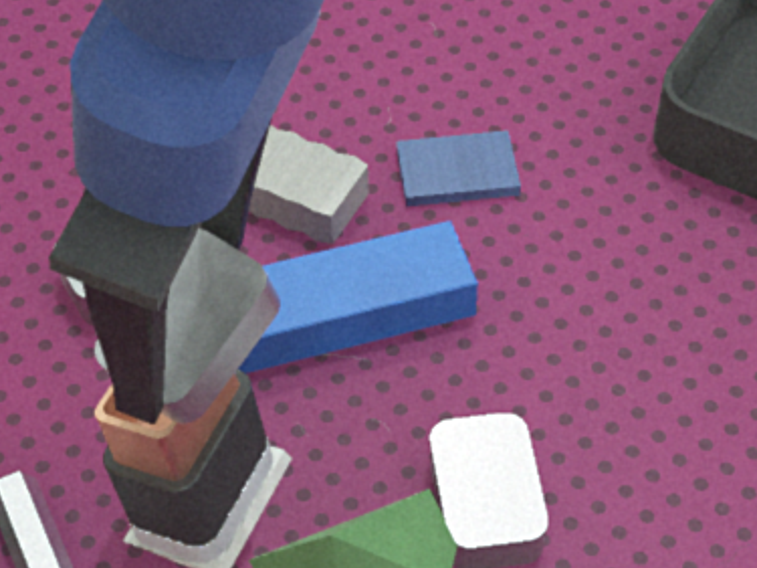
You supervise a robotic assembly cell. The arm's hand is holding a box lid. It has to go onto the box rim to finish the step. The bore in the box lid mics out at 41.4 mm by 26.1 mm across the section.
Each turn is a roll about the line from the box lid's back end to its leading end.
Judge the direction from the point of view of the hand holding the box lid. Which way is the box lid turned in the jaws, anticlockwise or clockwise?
Clockwise

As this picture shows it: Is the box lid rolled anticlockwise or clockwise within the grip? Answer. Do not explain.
Clockwise
